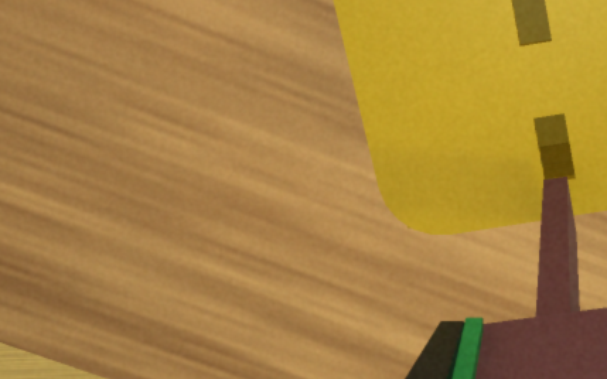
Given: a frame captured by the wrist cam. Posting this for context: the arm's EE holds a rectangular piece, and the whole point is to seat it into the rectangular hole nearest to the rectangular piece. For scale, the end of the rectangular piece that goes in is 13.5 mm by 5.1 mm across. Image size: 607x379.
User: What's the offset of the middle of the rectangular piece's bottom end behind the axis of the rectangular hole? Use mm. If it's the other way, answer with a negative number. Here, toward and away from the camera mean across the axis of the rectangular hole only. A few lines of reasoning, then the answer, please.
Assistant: Tip at (560, 204), rectangular hole at (554, 148)
Gap along the axis ≈ 5.1 mm
Pushed straight in, it lands at (560, 194)
Its miss has a component of 46.1 px away from the viewer
Scale that way ≈ 4.25 px/mm
Offset = 46.1 / 4.25 = 10.8 mm
=> 10.8

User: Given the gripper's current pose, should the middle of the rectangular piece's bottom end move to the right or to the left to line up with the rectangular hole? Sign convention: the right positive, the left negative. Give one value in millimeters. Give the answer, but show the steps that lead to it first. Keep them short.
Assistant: Tip at (560, 204), rectangular hole at (554, 148)
Gap along the axis ≈ 5.1 mm
Pushed straight in, it lands at (560, 194)
Its miss has a component of 5.9 px to the right
Scale that way ≈ 4.52 px/mm
Offset = 5.9 / 4.52 = 1.3 mm
=> -1.3

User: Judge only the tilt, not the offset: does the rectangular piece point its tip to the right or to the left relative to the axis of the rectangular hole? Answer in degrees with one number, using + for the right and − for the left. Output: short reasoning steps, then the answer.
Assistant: Tip at (560, 204)
50 mm back along its center line: (559, 371)
If it were straight, that would be at (560, 357)
The difference has a component of 0.5 px to the left
At about 7.03 px/mm, that's 0.5 / 7.03 = 0.1 mm
Its tail end leans asin(0.1 / 50) = 0° that way
=> 0

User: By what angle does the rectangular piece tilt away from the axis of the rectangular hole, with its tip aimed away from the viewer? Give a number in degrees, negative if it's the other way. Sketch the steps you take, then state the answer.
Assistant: If it were straight, the rectangular piece would be seen about 25° from end-on
It's seen about 28° from end-on
Its tail end leans 28 - 25 = 3° away from the viewer, so its tip points toward the viewer
=> -3
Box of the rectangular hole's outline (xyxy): [533, 113, 575, 183]
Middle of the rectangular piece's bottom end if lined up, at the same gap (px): (554, 157)
